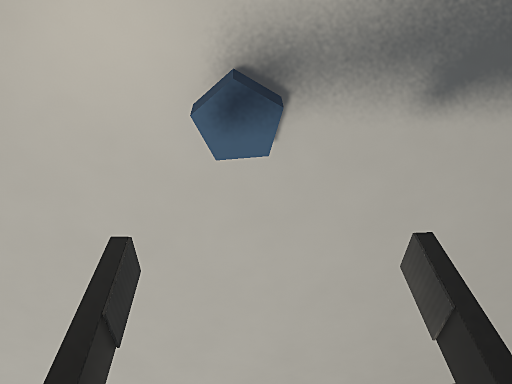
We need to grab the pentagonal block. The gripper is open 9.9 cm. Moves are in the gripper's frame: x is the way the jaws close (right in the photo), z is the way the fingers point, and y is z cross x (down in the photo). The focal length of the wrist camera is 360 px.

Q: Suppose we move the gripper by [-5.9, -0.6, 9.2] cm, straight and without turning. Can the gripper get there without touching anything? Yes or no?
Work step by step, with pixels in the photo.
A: Path of the gripper's tip: [272, 252] to [154, 122]
Height above the table: 10.1 cm to 0.9 cm
After 10.4 cm, a finger hits the pentagonal block at [250, 111].
Answer: No

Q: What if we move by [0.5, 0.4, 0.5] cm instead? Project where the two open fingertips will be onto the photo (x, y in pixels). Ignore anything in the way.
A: [155, 250] and [411, 247]

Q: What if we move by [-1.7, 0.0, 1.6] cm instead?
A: [102, 224] and [349, 221]

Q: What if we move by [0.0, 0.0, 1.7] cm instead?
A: [146, 222] and [391, 219]

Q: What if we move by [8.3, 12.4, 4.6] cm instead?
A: [309, 325] and [452, 322]
